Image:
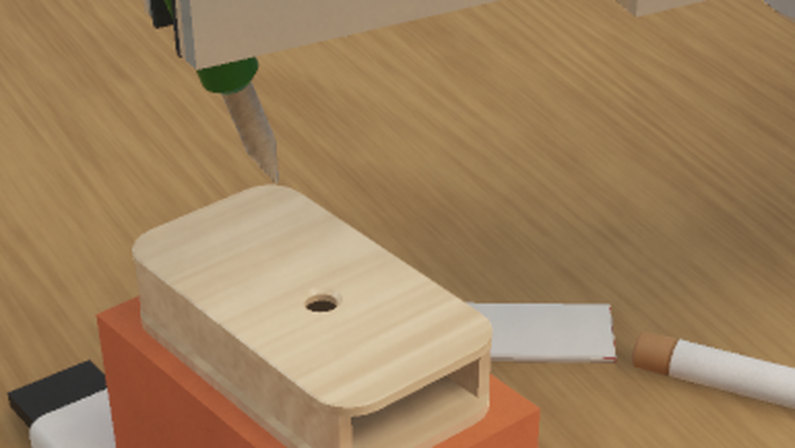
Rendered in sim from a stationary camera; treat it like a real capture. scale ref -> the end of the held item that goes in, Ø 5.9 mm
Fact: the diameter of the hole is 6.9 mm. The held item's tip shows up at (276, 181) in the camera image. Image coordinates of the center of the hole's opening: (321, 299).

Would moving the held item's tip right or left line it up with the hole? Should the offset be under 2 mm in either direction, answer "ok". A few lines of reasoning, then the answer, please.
Tip at (276, 181), hole at (321, 299)
Gap along the axis ≈ 31.8 mm
Pushed straight in, it lands at (284, 320)
Its miss has a component of 37.3 px left
Scale that way ≈ 4.9 px/mm
Offset = 37.3 / 4.9 = 7.6 mm
=> right

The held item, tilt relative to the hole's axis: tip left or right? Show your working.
Tip at (276, 181)
20 mm back along its center line: (240, 98)
If it were straight, that would be at (271, 85)
The difference has a component of 30.7 px left
At about 5.52 px/mm, that's 30.7 / 5.52 = 5.6 mm
Its rear end leans asin(5.6 / 20) = 16° that way, so its tip points right
=> right

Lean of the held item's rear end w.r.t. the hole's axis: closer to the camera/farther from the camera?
closer

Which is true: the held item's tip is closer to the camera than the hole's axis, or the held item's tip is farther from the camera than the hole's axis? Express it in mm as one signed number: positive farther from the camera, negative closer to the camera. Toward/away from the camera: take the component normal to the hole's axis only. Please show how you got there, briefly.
Tip at (276, 181), hole at (321, 299)
Gap along the axis ≈ 31.8 mm
Pushed straight in, it lands at (284, 320)
Its miss has a component of 18.6 px closer to the camera
Scale that way ≈ 2.83 px/mm
Offset = 18.6 / 2.83 = 6.6 mm
=> -6.6
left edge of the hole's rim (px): (304, 300)
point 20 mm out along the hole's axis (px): (317, 215)
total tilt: 18°
